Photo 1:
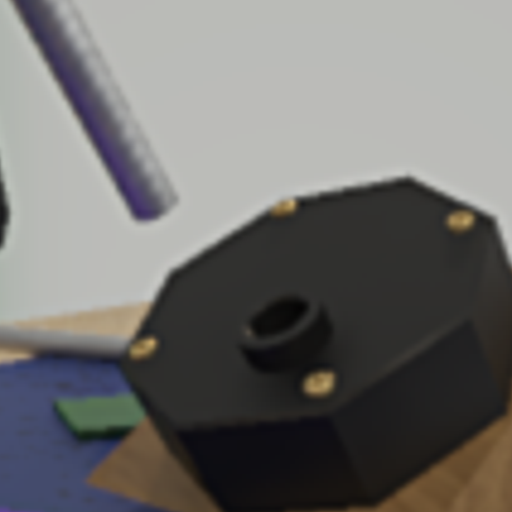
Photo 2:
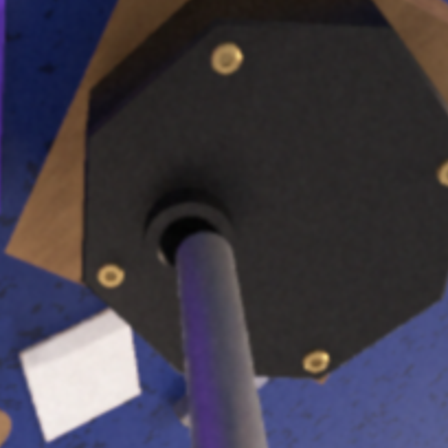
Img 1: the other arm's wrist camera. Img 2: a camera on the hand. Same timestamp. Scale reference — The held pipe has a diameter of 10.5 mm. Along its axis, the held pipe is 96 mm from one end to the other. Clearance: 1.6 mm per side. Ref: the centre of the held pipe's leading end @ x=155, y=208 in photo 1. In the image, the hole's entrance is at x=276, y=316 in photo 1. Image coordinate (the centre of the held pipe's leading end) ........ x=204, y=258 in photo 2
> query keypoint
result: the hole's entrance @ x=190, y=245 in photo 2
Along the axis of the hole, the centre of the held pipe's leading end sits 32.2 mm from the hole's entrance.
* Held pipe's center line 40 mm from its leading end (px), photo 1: x=63, y=39
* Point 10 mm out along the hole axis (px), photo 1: x=258, y=280
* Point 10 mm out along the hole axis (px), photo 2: x=192, y=267
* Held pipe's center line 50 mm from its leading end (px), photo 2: x=225, y=421
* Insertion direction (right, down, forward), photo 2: [0.00, -0.59, 0.81]
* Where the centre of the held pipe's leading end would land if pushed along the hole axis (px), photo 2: x=195, y=185
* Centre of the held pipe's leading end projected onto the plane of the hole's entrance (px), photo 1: x=218, y=325

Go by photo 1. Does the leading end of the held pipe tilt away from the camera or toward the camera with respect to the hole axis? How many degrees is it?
Toward, 0.4°

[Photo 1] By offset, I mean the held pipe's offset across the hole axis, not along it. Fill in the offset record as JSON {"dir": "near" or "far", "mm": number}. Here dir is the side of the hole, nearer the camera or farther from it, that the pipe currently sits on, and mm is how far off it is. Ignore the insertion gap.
{"dir": "far", "mm": 7.7}

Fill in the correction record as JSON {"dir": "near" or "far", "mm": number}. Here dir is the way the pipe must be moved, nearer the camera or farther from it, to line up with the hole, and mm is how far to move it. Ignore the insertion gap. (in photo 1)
{"dir": "near", "mm": 7.7}

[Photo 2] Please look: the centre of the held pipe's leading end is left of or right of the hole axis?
Right
